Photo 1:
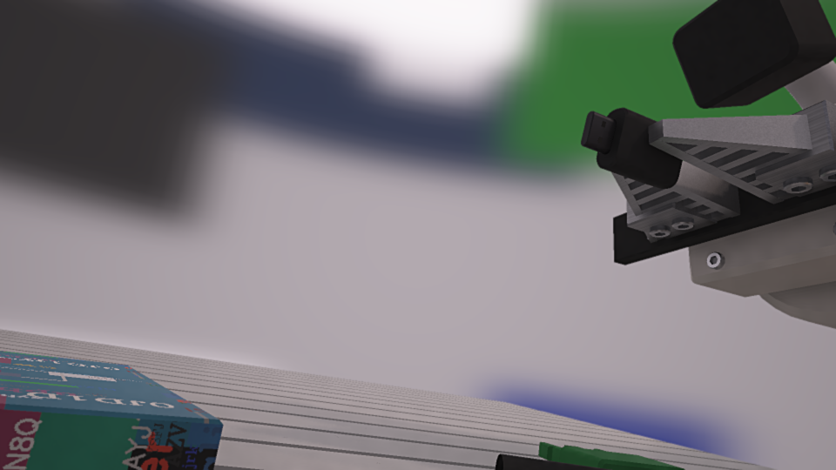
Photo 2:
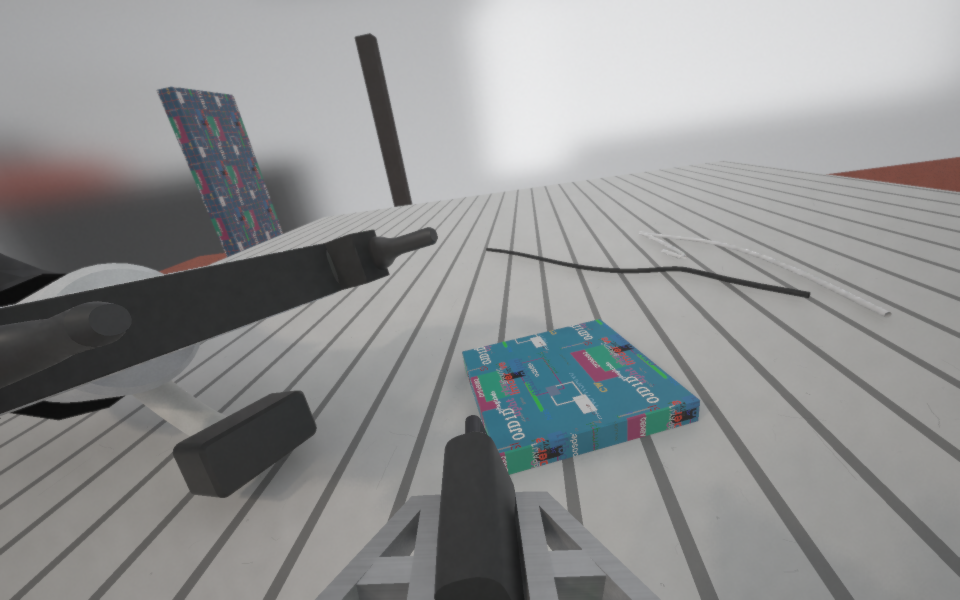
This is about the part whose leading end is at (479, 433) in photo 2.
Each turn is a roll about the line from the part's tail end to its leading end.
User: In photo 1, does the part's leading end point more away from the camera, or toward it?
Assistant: Toward
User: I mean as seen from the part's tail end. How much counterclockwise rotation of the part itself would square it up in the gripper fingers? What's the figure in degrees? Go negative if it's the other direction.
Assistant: -19
